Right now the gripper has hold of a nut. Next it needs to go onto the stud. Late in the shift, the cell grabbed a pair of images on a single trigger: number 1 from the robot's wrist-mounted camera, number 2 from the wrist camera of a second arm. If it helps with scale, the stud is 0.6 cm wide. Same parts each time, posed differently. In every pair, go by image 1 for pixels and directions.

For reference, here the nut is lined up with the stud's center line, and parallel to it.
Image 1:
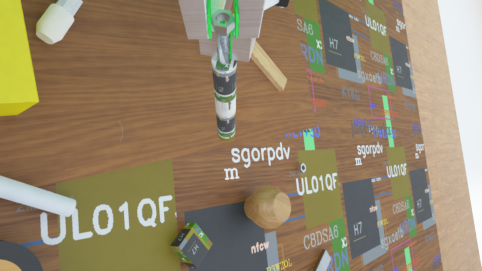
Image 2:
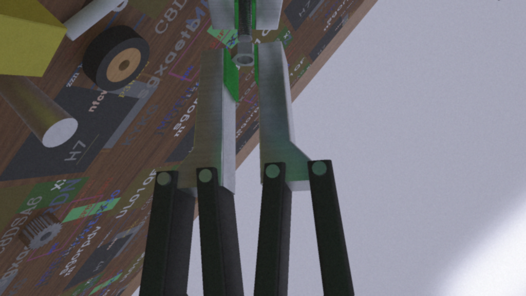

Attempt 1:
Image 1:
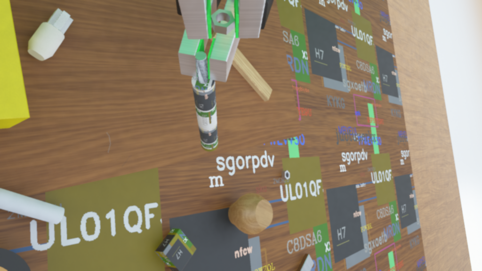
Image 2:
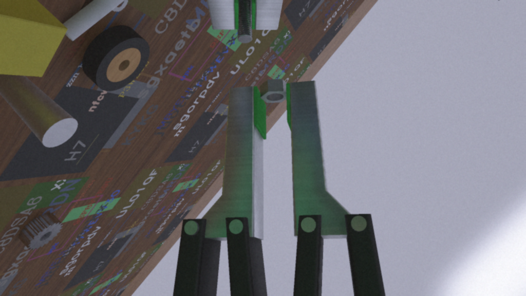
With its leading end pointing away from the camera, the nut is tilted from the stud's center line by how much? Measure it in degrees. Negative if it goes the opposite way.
-1
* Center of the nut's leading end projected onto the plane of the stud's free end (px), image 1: (222, 54)
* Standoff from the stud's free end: 21.5 mm

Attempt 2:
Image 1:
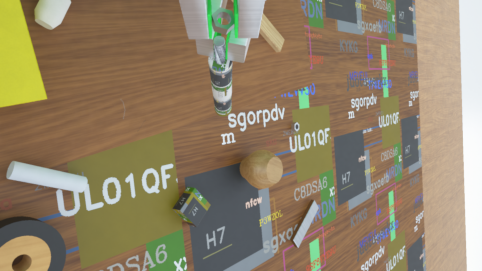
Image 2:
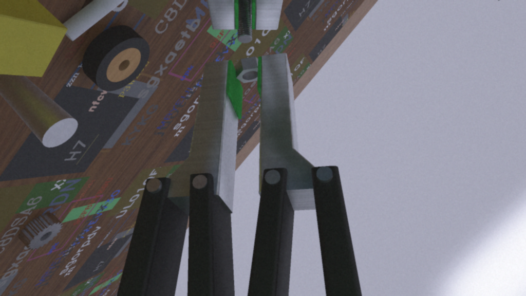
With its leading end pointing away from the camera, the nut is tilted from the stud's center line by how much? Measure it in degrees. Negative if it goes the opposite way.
0
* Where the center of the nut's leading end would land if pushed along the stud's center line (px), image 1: (222, 37)
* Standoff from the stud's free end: 12.4 mm

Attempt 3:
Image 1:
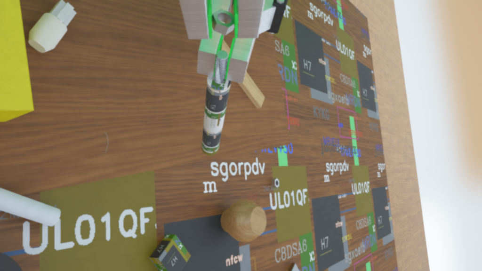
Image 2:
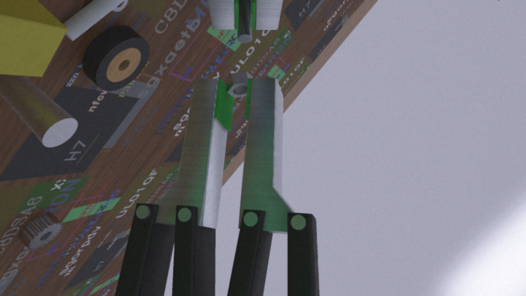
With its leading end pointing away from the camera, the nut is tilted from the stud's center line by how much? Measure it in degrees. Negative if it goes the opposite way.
-5
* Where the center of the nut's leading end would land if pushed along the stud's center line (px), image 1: (218, 51)
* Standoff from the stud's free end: 18.1 mm

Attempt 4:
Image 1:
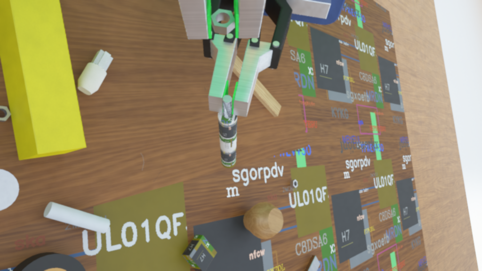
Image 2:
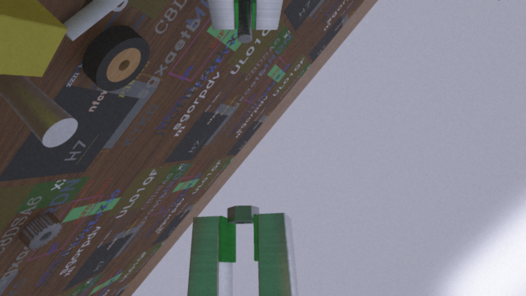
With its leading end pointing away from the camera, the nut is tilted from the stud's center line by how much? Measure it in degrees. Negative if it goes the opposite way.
0
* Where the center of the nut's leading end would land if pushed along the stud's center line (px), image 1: (225, 98)
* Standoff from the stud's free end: 66.9 mm

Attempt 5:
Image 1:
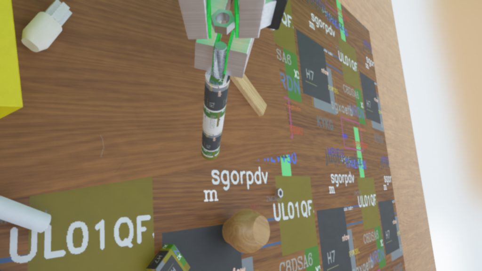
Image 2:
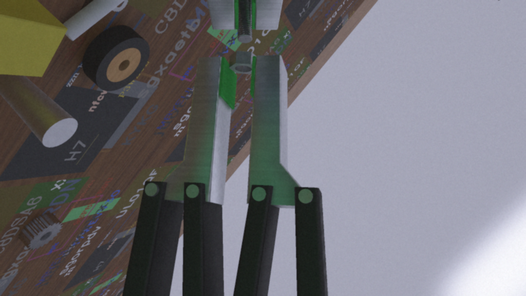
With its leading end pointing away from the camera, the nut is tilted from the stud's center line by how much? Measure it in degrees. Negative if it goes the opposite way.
+5
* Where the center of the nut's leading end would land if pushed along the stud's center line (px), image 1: (221, 40)
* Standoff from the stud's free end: 9.6 mm
